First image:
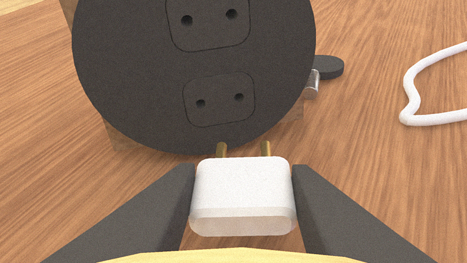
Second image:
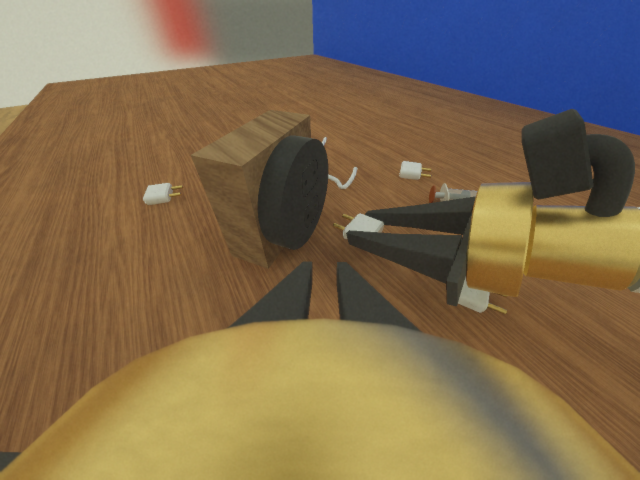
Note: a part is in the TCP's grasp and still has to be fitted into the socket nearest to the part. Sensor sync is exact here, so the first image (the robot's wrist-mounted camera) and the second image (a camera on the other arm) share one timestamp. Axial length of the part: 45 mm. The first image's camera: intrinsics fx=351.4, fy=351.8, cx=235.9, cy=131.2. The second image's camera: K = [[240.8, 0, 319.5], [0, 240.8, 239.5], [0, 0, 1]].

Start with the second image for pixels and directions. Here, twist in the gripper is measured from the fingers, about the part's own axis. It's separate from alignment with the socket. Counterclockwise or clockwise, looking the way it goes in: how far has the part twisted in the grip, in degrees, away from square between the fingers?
counterclockwise, 3 degrees
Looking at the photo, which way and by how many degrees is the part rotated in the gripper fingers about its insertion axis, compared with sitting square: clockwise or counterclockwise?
counterclockwise, 3°
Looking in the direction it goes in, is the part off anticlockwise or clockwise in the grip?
anticlockwise
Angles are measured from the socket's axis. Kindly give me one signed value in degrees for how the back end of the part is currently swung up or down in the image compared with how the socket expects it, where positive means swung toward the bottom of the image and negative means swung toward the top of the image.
+7°
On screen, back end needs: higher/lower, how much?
Higher, 7°
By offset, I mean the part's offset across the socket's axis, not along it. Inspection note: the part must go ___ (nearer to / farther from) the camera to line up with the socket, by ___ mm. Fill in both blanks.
Nearer to, 8.8 mm
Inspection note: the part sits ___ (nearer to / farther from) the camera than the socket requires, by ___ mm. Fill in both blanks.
Farther from, 8.8 mm
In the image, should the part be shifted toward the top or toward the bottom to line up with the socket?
Toward the top
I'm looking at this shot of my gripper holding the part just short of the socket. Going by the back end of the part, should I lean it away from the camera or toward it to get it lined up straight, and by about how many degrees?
Away from the camera, 9°
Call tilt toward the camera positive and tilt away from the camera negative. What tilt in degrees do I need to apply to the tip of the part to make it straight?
+9°
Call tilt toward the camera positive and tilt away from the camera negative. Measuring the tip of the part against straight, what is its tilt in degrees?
-9°
